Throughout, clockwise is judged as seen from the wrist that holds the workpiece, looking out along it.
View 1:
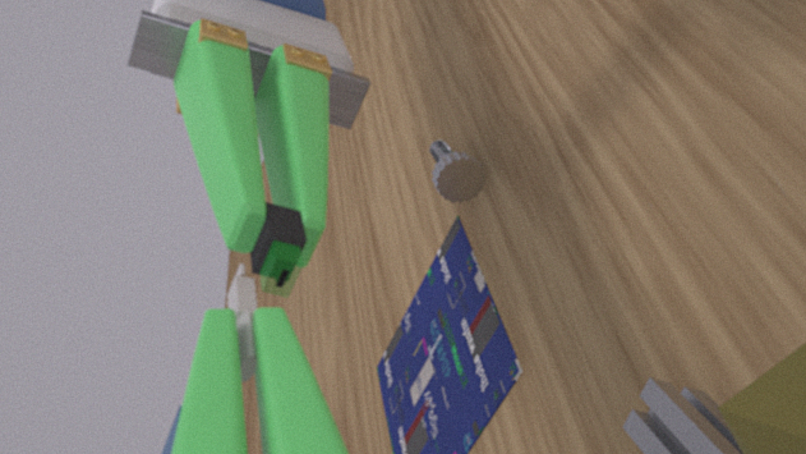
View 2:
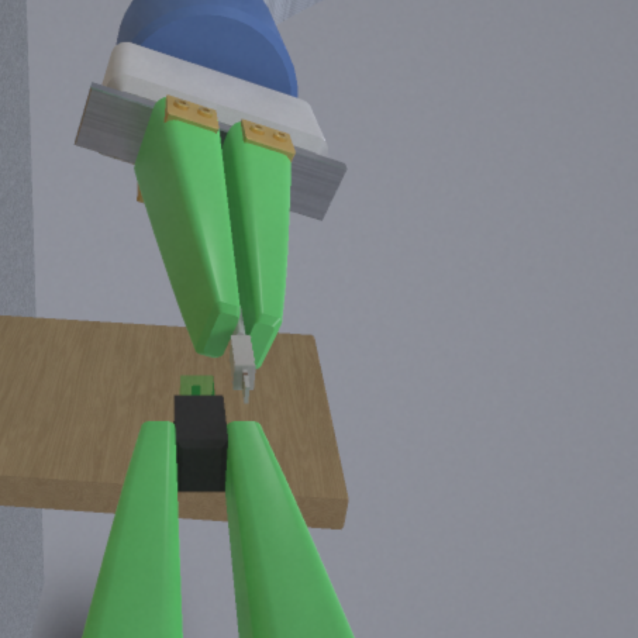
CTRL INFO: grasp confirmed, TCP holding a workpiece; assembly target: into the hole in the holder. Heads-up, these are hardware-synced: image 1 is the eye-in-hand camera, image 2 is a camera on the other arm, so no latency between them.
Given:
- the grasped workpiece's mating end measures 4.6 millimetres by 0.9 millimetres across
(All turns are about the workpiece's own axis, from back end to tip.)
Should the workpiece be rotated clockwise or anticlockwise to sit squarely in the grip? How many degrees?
anticlockwise, 17.5 deg
